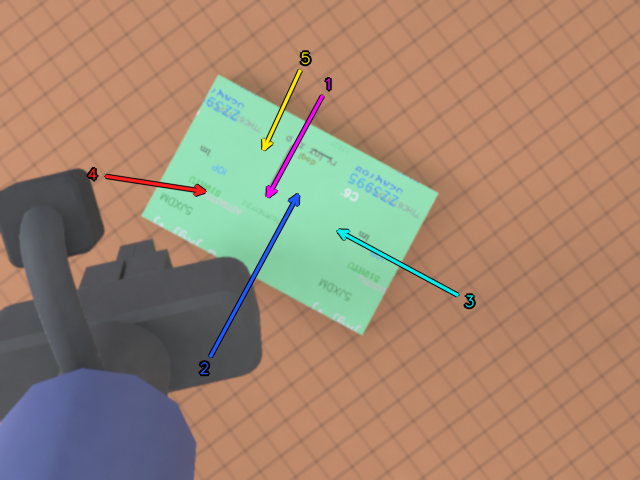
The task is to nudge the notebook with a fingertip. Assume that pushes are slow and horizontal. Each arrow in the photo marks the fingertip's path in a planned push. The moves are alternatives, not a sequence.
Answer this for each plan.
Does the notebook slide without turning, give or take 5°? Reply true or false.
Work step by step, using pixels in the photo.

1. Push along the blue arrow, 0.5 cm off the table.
Center of mass: (290, 205)
Path: (210, 356) to (297, 195)
Looking along the push, its line passes 0.1 cm right of the center of mass.
That leaves almost no lever to turn it.
Answer: true

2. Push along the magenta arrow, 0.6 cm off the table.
Center of mass: (290, 205)
Path: (322, 96) to (268, 195)
Looking along the push, its line passes 1.3 cm right of the center of mass.
Pushing on the right turns it counterclockwise.
Answer: false
